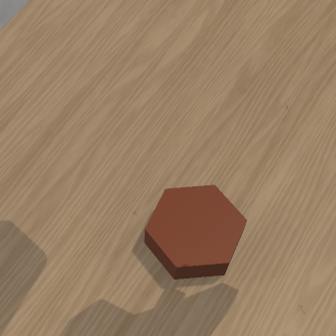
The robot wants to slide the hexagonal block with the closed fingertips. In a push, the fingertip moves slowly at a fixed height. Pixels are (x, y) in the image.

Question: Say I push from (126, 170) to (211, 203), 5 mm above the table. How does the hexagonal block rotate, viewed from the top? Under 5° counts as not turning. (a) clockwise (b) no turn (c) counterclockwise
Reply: a
